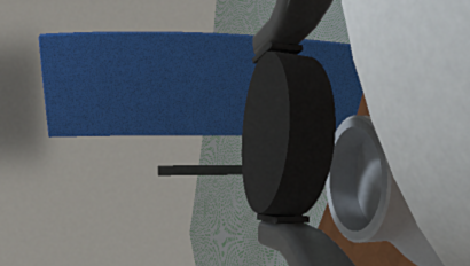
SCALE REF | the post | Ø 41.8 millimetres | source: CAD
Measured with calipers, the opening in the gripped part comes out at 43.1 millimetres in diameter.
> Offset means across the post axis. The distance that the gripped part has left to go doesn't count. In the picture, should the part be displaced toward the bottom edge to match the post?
Yes
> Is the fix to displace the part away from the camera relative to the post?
Yes
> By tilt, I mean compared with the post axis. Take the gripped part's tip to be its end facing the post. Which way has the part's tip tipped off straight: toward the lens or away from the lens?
Toward the lens, by 2.8°.
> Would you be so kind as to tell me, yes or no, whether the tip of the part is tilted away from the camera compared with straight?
No
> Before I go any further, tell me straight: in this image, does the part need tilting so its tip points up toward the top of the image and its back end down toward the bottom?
Yes
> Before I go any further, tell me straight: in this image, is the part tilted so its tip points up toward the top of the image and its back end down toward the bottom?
No
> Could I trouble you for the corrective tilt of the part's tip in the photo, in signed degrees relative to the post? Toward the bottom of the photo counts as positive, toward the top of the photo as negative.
-4.4°
